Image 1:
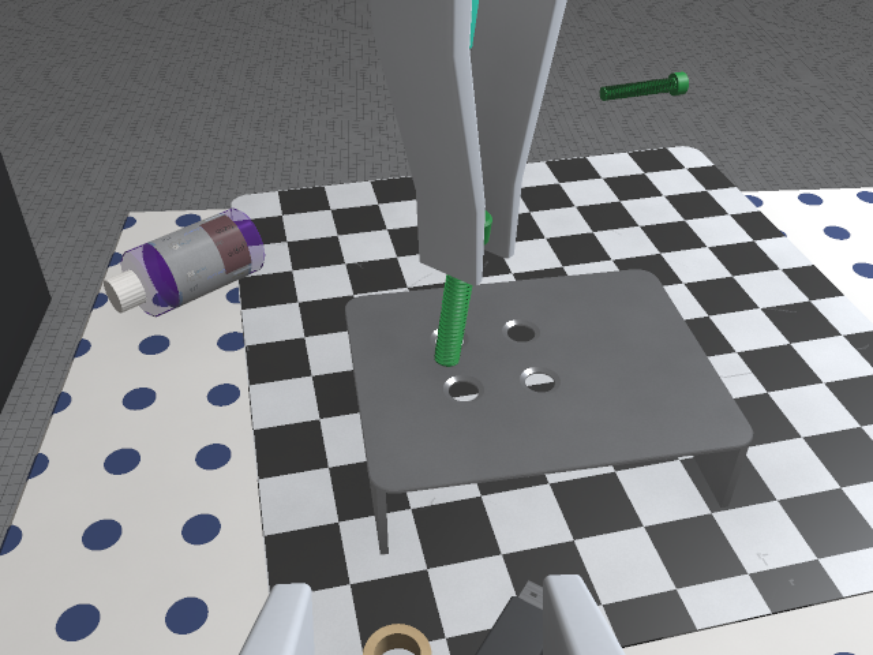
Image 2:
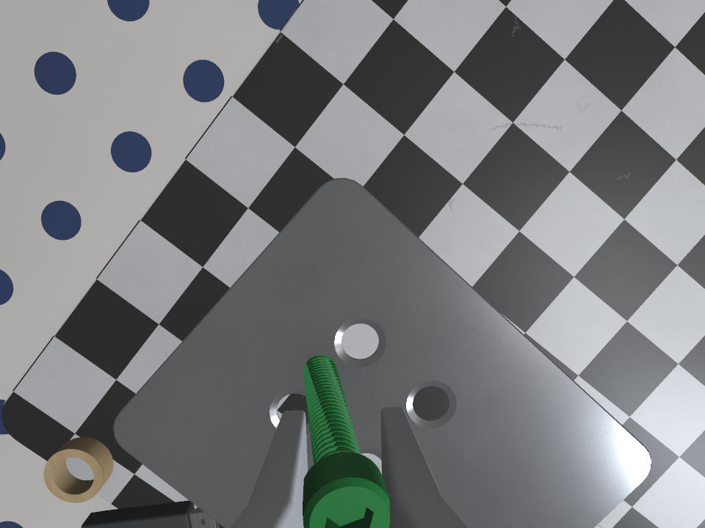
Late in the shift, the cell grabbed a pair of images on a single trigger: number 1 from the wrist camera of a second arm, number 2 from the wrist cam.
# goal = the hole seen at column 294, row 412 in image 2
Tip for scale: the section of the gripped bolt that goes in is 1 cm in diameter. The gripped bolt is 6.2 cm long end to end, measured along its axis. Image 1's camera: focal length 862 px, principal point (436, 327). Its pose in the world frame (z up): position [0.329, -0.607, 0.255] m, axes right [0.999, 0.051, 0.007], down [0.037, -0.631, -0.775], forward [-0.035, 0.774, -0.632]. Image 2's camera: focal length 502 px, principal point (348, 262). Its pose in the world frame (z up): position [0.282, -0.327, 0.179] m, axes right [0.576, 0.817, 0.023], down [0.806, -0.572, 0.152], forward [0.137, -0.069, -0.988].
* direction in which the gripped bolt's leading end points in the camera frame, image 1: [-0.12, 0.80, 0.59]

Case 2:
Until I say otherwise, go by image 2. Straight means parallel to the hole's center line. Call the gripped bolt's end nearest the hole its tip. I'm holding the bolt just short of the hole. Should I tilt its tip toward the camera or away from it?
Away from the camera.

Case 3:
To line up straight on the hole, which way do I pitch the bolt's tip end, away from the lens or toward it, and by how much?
Away from the lens, 2°

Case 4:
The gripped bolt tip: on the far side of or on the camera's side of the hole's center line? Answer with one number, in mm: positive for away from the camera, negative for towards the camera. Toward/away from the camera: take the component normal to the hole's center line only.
-15

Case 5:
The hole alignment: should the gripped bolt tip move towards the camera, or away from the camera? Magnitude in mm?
away, 15 mm
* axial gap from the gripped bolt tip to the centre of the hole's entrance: 2 mm
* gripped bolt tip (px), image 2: (319, 370)

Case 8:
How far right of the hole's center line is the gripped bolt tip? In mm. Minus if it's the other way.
6

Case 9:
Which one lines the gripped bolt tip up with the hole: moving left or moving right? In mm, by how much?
left, 6 mm
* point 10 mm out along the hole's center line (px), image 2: (292, 428)
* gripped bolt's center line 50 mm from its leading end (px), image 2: (340, 476)
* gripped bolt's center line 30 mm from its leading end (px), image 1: (457, 293)
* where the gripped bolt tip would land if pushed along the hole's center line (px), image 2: (320, 367)
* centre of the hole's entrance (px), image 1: (463, 389)
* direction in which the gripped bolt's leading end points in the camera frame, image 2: [-0.13, -0.21, 0.97]
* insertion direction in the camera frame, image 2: [-0.02, -0.15, 0.99]
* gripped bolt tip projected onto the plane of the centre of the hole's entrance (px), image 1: (446, 362)
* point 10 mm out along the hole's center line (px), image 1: (464, 368)

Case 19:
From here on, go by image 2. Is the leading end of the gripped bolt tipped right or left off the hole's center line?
left

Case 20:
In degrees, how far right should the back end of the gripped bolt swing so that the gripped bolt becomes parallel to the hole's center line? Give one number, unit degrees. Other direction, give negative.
-7
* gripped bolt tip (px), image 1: (446, 359)

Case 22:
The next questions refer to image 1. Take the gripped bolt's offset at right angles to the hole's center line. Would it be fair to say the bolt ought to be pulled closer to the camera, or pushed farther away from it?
pulled

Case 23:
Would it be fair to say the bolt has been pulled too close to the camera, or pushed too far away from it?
pushed
